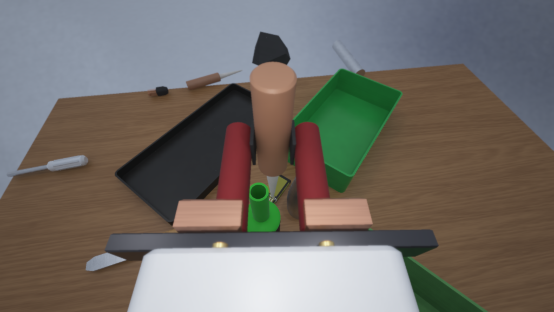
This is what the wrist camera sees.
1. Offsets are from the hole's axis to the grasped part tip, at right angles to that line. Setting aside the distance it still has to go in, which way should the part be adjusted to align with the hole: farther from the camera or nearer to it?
Farther
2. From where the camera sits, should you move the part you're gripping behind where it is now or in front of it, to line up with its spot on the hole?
Behind
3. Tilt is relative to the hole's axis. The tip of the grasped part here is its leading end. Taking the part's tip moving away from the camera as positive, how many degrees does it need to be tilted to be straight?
-2°
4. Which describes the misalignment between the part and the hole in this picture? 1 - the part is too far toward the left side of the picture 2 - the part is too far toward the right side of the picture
2
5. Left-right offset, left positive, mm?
-11 mm
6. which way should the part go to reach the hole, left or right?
left
